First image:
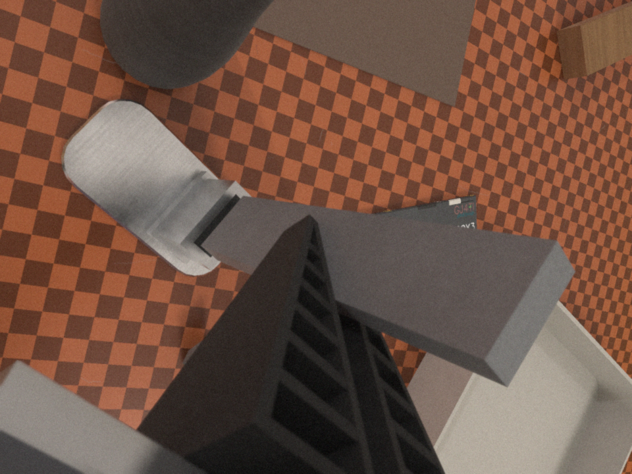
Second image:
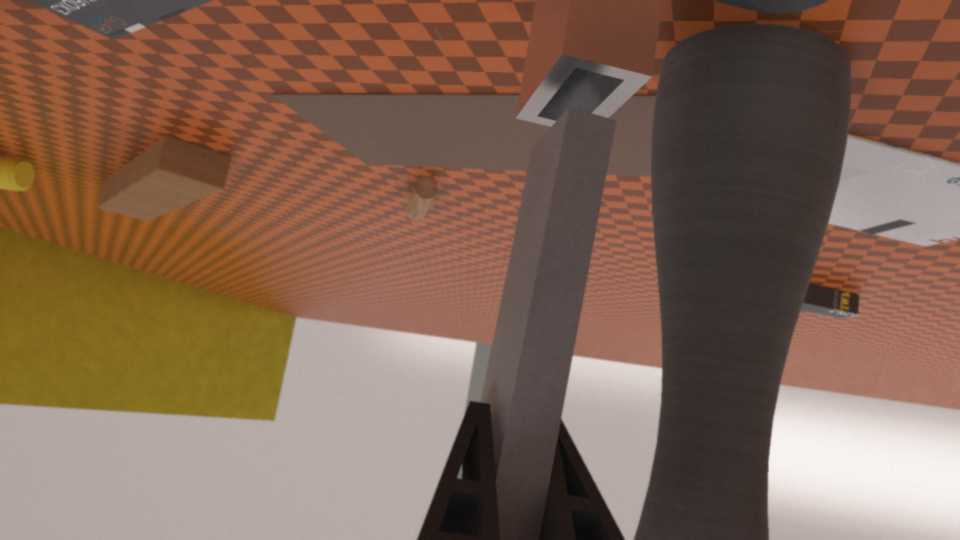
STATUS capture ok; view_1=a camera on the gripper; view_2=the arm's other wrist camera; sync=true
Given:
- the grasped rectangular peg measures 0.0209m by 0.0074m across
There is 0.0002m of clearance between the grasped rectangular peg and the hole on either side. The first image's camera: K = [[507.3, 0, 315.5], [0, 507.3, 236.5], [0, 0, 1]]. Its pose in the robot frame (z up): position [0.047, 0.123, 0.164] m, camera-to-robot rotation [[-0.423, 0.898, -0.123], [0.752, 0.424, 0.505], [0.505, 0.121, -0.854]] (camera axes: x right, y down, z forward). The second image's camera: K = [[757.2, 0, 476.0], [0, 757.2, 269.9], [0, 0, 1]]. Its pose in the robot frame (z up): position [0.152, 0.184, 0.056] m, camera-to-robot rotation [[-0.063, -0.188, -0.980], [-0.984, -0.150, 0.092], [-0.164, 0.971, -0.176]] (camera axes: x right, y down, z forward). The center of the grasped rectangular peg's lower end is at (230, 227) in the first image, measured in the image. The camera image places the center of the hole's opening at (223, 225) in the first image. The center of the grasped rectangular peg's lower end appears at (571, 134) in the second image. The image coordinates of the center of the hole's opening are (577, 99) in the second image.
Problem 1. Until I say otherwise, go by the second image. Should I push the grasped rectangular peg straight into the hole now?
Not yet. Swing the grasped rectangular peg's rear end 2.3 deg right, pivoting on its tip. Then push it straight in.
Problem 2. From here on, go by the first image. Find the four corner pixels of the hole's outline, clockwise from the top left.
(235, 193), (251, 209), (210, 257), (193, 242)
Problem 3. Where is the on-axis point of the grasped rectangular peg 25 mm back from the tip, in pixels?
(266, 237)
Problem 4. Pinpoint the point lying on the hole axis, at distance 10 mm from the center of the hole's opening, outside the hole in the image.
(234, 228)
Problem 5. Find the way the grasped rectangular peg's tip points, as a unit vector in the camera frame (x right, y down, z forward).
[-0.54, -0.13, 0.83]
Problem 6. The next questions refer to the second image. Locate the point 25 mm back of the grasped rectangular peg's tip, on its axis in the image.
(541, 285)
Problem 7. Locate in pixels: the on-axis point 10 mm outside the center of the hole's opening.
(568, 157)
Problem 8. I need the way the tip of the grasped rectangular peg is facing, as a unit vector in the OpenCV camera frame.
[0.20, -0.97, 0.16]
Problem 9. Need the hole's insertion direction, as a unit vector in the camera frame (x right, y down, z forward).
[0.16, -0.97, 0.18]
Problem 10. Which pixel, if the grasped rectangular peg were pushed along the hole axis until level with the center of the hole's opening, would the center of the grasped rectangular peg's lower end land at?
(576, 99)
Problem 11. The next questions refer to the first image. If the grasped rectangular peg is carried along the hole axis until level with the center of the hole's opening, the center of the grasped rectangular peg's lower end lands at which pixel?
(223, 225)
